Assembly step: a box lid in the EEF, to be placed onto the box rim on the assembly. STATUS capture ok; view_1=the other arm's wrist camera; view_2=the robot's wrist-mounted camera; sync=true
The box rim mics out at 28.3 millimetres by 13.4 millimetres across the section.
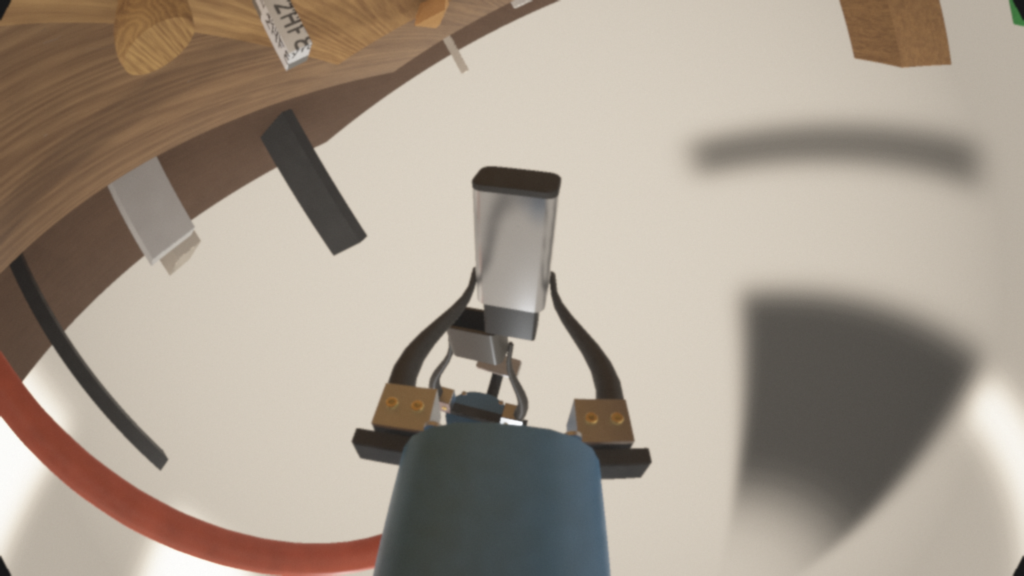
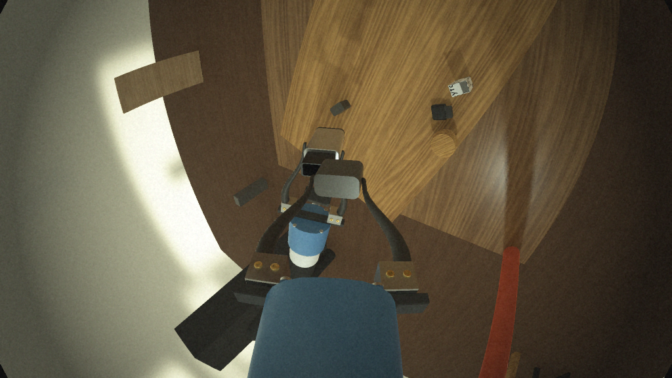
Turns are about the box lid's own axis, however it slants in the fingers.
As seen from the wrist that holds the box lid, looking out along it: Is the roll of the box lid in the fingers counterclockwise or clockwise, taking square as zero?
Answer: Counterclockwise

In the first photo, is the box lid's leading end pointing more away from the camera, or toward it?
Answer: Toward

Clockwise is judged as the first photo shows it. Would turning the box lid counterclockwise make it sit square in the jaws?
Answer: Yes

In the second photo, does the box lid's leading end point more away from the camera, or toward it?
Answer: Away

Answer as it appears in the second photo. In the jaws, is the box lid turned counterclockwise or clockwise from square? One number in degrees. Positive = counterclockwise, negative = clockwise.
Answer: 5
